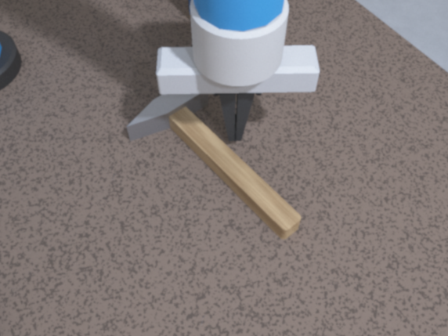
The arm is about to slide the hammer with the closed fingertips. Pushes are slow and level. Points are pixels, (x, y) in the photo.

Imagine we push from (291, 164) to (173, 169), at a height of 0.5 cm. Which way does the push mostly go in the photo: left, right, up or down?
left

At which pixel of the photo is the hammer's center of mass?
(178, 113)

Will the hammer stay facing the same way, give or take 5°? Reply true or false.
false
